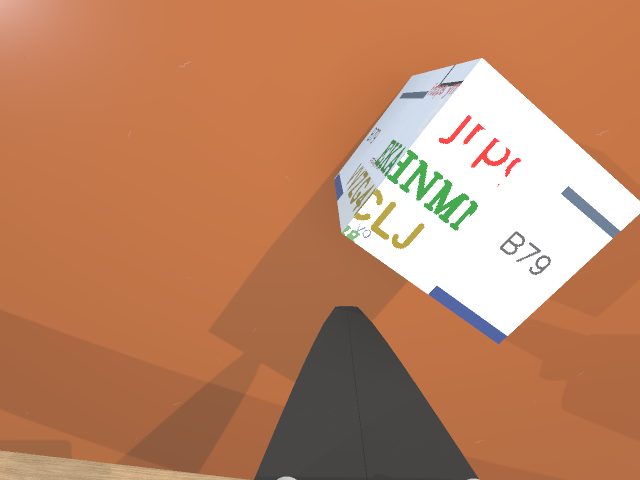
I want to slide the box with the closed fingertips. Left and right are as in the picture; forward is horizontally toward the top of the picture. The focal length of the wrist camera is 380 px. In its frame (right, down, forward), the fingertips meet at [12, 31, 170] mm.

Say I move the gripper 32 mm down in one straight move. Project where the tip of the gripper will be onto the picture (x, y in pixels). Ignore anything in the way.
[342, 278]

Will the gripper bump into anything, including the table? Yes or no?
No

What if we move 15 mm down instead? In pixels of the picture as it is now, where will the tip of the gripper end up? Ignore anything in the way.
[344, 293]

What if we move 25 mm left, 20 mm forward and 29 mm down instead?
[294, 244]

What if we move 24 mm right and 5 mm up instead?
[402, 316]

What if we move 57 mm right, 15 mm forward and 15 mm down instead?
[467, 266]
